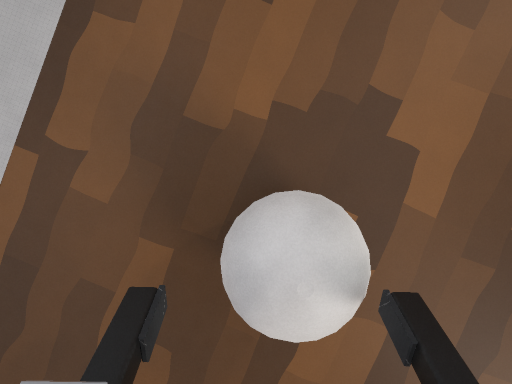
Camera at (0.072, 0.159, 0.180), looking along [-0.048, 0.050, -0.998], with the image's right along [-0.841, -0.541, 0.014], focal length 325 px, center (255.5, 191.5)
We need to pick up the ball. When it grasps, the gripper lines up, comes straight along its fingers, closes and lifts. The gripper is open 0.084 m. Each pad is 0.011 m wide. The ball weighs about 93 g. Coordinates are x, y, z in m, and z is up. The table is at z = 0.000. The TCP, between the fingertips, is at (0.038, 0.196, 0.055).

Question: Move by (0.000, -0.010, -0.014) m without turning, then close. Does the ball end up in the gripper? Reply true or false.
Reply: true

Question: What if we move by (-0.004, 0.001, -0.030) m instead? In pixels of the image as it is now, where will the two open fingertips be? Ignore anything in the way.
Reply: (188, 278) and (360, 281)
